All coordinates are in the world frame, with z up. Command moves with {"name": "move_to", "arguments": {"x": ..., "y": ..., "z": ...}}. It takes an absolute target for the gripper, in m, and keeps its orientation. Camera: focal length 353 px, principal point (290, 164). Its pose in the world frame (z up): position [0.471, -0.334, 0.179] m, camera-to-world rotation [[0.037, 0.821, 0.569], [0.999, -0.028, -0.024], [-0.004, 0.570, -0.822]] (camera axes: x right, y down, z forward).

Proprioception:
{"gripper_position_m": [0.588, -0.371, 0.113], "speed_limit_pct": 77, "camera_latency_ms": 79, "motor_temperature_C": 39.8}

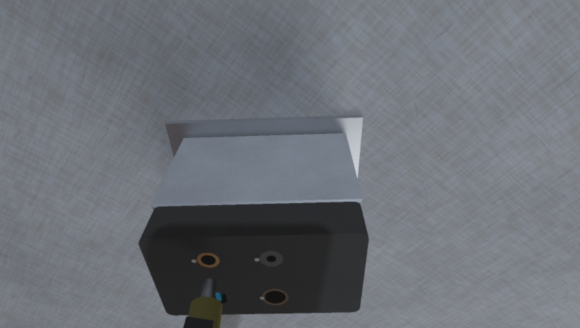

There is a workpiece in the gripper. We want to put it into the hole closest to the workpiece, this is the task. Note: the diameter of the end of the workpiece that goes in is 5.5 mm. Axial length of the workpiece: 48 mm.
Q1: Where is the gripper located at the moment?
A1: [0.588, -0.371, 0.113]
